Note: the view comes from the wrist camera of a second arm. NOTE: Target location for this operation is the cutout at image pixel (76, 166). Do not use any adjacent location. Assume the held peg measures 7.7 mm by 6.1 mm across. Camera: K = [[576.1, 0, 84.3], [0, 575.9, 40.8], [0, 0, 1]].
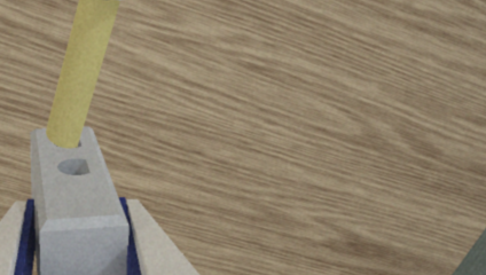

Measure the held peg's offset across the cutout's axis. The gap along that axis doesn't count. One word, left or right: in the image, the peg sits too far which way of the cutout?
left
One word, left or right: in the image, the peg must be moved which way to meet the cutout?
right
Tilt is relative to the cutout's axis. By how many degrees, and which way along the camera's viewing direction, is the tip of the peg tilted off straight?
18° away from the camera
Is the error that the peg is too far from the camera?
No
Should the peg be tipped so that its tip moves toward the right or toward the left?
Its tip should move toward the right.
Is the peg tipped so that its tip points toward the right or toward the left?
Its tip points toward the left.
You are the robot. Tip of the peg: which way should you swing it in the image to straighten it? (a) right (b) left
a
